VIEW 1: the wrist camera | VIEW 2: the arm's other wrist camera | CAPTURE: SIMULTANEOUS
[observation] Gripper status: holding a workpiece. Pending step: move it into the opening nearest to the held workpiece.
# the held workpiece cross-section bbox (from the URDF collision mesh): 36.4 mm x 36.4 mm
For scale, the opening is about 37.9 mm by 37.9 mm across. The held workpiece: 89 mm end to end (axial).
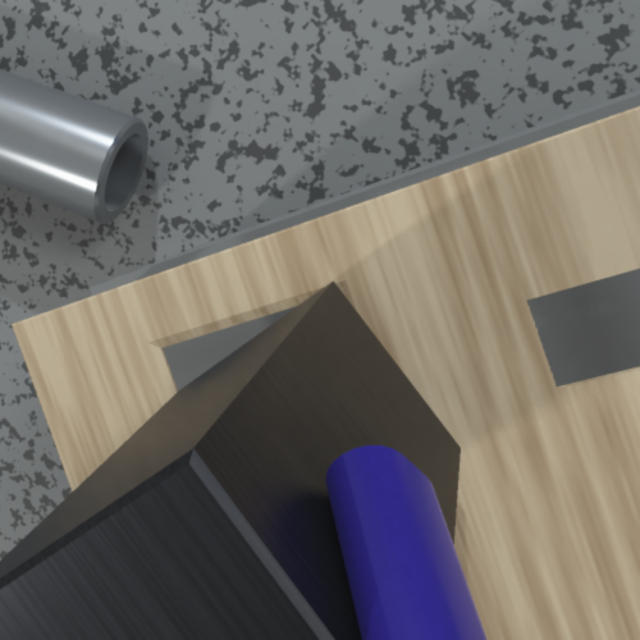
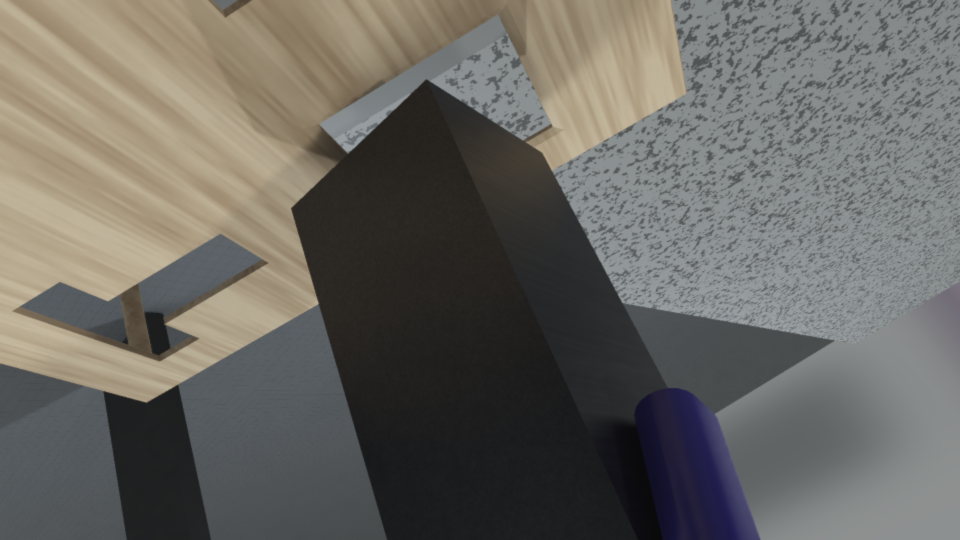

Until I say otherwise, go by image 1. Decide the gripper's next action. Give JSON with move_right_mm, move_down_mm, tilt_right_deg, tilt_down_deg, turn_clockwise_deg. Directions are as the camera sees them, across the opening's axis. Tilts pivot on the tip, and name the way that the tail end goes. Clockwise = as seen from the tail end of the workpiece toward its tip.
{"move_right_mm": -8.4, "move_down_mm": 2.7, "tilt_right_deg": -2, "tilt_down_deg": -1, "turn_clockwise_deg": 18}
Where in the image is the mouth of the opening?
(277, 414)
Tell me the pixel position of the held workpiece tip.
(314, 416)
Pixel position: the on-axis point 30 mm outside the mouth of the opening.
(236, 465)
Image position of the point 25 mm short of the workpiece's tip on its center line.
(288, 464)
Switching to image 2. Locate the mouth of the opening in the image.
(447, 129)
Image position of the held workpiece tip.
(421, 175)
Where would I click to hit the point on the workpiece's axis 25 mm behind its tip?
(463, 278)
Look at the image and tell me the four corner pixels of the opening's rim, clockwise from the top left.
(318, 128), (500, 17), (554, 129), (407, 215)
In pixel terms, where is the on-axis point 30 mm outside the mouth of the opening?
(506, 247)
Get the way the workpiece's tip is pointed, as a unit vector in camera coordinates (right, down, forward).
[-0.34, -0.80, 0.49]
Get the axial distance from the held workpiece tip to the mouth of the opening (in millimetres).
7
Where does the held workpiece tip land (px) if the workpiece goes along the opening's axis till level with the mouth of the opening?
(409, 149)
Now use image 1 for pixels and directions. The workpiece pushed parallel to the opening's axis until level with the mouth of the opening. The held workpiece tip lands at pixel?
(321, 405)
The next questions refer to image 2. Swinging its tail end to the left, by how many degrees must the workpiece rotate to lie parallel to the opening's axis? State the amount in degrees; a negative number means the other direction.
-1
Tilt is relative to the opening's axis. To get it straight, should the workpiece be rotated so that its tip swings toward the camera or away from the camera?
Toward the camera
